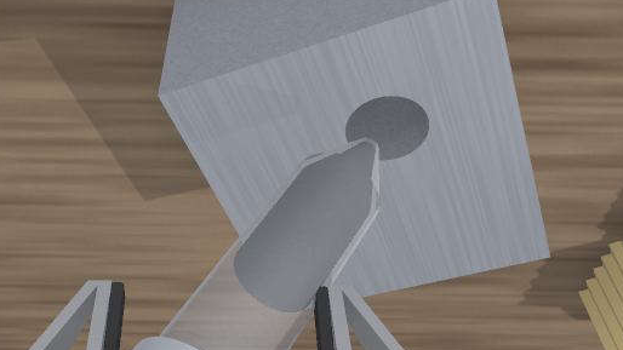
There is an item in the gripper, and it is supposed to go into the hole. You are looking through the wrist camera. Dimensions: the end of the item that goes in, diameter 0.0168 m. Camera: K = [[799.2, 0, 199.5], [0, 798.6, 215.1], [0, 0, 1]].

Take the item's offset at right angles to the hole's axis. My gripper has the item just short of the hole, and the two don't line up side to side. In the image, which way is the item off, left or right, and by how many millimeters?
Left, 4 mm
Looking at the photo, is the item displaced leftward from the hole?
Yes
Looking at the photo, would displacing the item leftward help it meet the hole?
No
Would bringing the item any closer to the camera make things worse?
Yes
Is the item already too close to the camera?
Yes
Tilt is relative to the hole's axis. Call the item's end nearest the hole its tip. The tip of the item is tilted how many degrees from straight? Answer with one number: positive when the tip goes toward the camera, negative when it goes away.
-9°
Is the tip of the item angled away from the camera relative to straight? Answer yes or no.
yes
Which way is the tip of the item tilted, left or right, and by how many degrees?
Right, 26 degrees
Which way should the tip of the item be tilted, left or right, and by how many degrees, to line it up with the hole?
Left, 26 degrees
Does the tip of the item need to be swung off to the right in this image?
No.
